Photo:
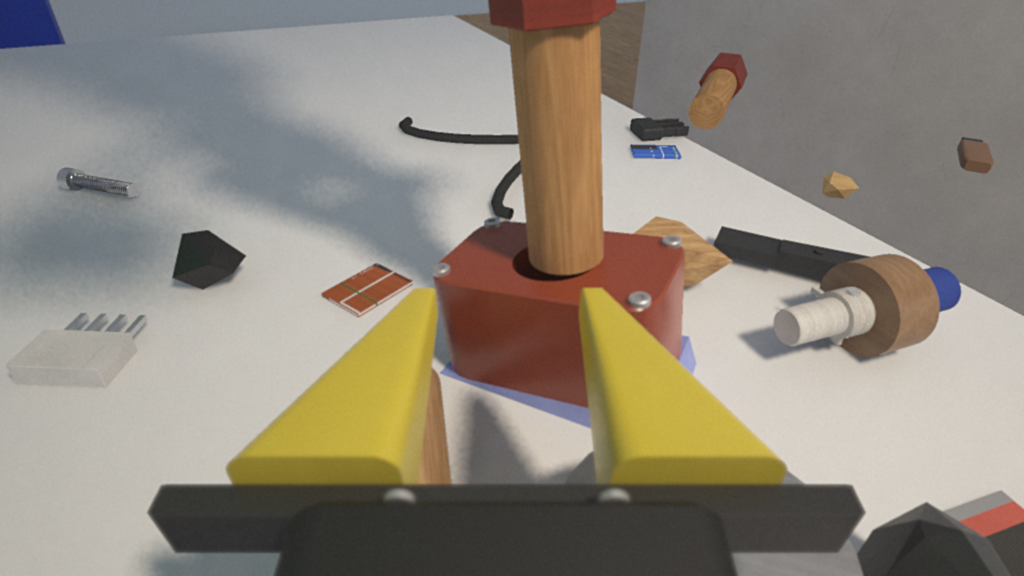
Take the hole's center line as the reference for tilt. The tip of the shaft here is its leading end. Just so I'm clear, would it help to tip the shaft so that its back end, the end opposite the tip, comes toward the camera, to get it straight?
No

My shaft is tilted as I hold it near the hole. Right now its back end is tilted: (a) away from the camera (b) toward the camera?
b

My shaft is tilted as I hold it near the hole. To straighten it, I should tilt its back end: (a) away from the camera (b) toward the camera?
a

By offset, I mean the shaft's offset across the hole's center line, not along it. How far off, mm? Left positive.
-4 mm

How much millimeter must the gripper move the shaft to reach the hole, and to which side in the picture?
4 mm to the left

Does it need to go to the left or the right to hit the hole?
left
